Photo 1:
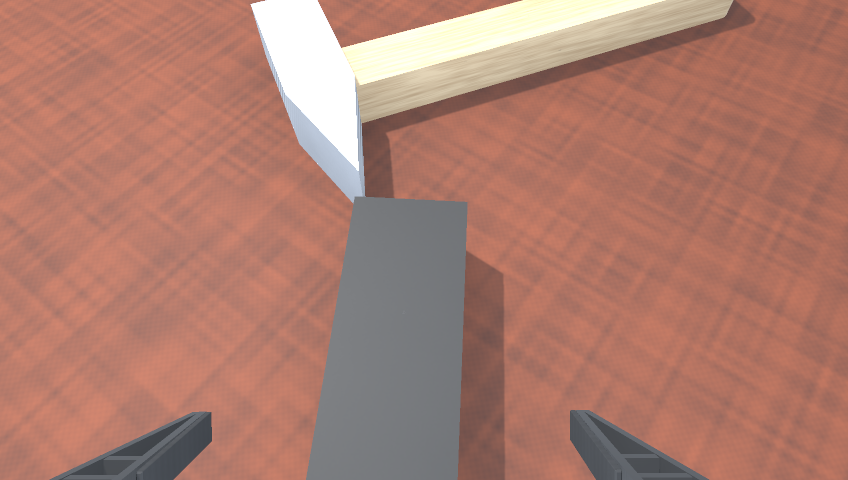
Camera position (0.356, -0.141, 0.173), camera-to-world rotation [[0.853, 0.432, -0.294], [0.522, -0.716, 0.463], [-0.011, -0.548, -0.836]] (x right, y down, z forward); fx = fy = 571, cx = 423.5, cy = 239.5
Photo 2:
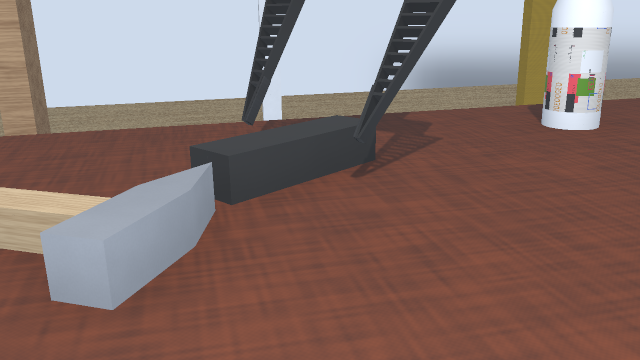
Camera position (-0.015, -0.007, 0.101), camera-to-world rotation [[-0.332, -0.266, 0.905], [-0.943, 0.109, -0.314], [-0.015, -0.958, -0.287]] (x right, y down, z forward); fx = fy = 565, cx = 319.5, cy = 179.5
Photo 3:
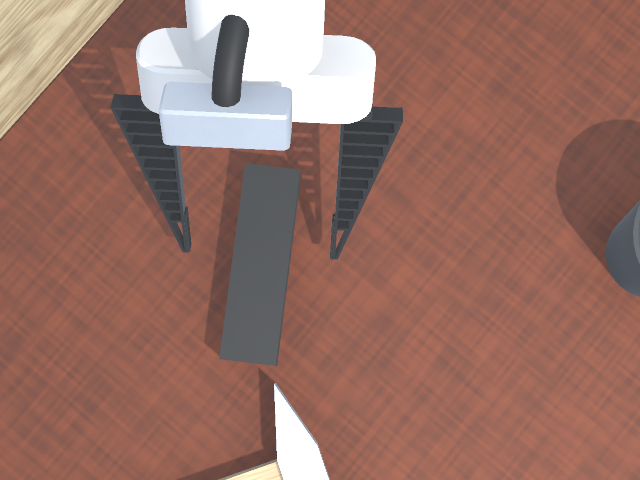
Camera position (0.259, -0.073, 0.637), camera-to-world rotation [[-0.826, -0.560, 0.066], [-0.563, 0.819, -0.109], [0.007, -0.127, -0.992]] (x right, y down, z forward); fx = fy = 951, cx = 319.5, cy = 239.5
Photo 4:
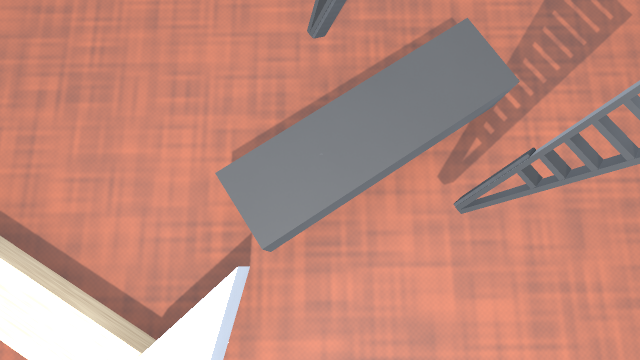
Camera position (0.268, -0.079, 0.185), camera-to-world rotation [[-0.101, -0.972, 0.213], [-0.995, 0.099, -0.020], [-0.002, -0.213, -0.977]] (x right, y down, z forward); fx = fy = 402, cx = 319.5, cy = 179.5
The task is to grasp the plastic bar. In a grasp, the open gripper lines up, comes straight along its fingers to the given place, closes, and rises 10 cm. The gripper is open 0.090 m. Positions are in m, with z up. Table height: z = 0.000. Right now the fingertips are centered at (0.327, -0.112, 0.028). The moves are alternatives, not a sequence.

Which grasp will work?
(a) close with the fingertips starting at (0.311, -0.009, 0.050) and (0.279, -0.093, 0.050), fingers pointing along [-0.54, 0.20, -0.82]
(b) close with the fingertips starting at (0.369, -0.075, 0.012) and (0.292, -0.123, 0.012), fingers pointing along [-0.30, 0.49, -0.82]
(b)
